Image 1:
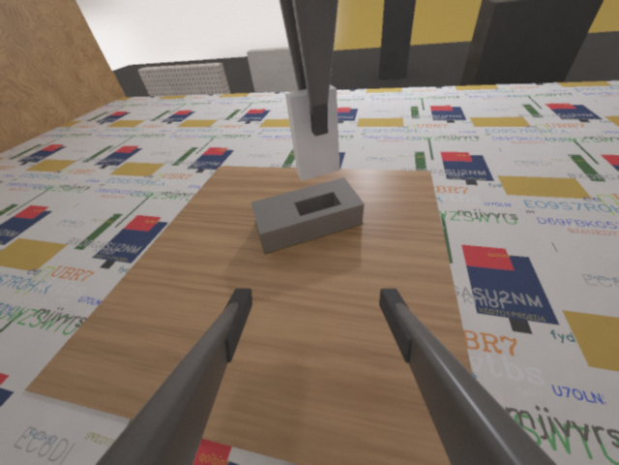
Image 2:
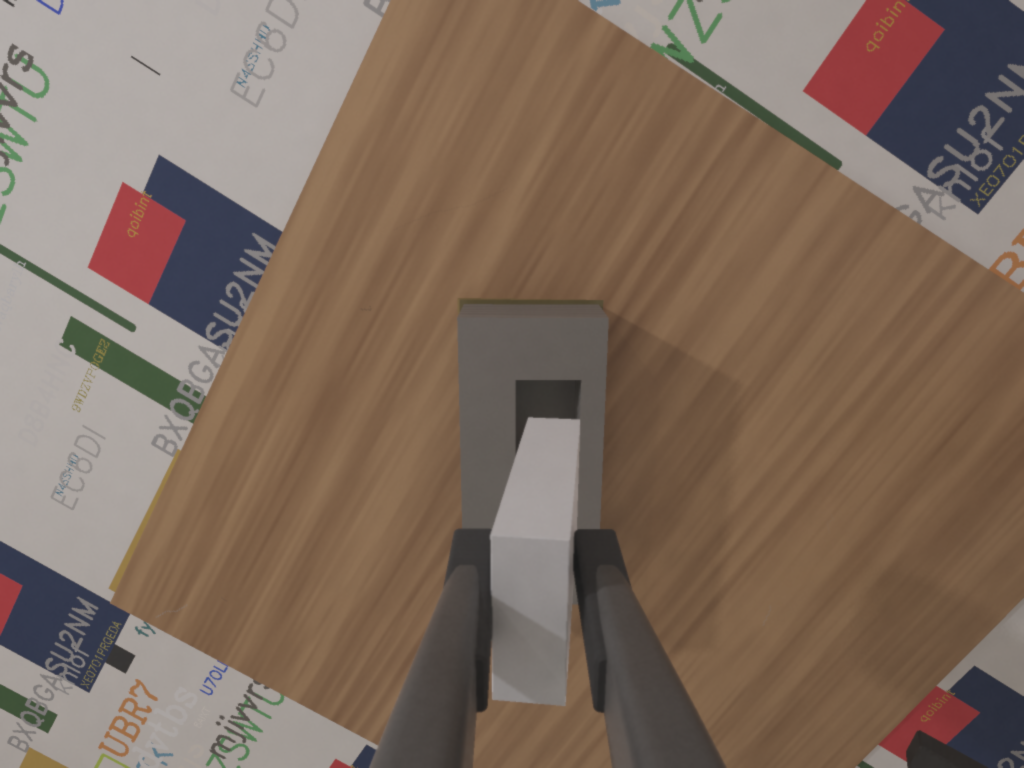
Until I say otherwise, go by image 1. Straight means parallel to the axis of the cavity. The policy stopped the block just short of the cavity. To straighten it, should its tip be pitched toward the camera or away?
Its tip should be pitched away from the camera.
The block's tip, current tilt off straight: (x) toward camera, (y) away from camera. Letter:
x
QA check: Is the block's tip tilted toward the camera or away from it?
The tip is tilted 6.4° toward the camera.
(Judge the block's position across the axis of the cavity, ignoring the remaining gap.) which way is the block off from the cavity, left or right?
right
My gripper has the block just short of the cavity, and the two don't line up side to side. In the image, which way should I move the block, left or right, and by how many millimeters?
Left, 2 mm
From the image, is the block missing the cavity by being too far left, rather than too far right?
No
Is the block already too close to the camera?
No
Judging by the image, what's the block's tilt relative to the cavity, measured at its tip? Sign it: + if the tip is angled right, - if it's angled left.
1.9°
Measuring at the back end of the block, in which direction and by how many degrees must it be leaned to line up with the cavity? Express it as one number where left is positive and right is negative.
-1.9°
